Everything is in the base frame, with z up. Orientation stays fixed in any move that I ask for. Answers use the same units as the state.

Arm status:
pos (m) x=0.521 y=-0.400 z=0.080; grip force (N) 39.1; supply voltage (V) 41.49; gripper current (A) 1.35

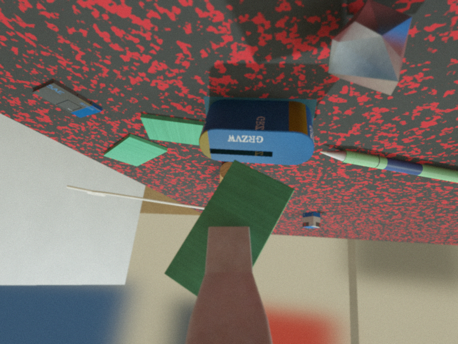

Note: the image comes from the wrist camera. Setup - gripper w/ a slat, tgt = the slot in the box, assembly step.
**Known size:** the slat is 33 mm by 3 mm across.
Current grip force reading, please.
39.1 N
